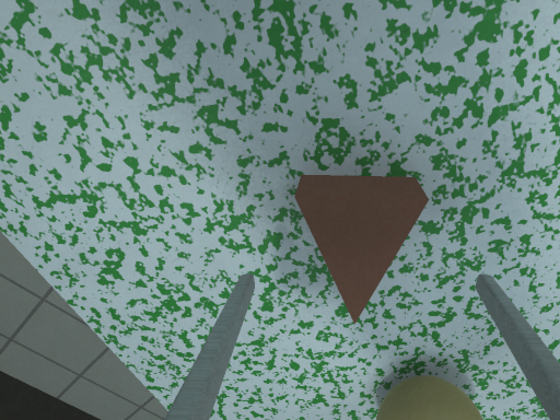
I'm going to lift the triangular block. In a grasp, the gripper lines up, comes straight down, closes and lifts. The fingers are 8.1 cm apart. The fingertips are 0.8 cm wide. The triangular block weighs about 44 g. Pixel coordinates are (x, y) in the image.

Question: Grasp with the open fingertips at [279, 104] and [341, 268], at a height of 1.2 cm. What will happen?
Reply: A finger hits the triangular block on the way in.
